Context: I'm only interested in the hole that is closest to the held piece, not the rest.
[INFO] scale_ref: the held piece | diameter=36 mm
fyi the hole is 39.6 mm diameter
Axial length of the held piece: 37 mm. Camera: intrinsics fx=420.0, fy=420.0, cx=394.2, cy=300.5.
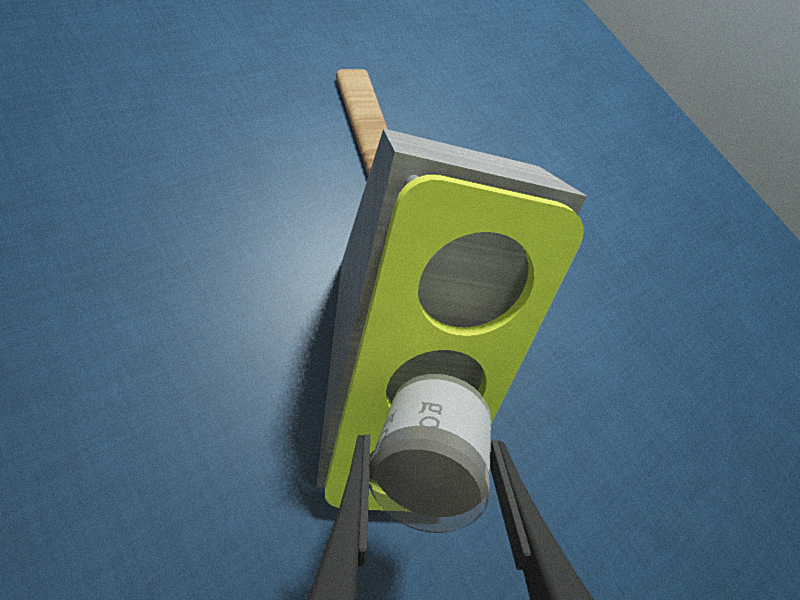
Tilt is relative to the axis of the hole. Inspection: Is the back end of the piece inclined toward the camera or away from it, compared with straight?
The back end is inclined 13° toward the camera.

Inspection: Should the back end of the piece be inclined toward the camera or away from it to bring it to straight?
The back end should be inclined 13° away from the camera.

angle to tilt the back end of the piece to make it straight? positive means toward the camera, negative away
-13°

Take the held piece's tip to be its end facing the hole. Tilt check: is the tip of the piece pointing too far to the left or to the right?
right

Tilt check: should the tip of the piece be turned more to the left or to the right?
left

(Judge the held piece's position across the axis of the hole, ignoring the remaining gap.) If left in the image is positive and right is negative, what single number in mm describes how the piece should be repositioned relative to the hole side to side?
-1 mm
